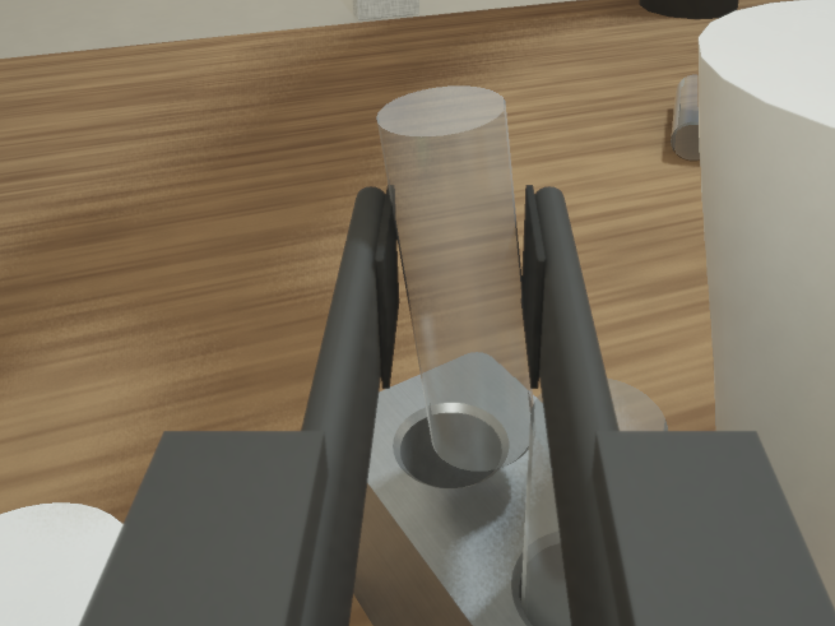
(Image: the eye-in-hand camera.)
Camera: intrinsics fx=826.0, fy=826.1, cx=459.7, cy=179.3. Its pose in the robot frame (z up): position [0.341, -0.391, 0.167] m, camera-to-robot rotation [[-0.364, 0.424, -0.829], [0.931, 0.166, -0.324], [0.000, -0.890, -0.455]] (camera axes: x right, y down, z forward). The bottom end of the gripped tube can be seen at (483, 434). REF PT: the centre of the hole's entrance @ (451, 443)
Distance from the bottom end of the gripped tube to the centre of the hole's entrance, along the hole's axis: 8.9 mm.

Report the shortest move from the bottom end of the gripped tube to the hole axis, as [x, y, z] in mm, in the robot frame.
[-4.1, -8.3, 0.0]

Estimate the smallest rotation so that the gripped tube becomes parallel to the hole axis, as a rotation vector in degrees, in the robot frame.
[-6, -2, 0]

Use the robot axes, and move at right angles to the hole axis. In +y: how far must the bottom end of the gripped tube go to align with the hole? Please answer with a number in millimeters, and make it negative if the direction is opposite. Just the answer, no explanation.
-8.3

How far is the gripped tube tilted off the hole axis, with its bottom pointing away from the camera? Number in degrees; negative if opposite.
0

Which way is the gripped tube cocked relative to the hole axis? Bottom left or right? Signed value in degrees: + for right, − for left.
+6

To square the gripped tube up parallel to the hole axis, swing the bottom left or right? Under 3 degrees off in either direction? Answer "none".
Left

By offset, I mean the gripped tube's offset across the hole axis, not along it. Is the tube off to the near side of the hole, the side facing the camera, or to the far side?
near

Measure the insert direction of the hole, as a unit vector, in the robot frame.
[0.00, 0.00, -1.00]
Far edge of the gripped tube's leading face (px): (483, 402)
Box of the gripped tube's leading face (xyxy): [437, 401, 531, 471]
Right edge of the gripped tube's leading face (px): (530, 431)
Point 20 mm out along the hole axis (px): (450, 364)
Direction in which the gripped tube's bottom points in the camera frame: [0.11, 0.89, 0.45]
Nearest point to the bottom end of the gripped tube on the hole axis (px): (450, 409)
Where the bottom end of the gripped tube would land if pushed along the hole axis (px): (483, 469)
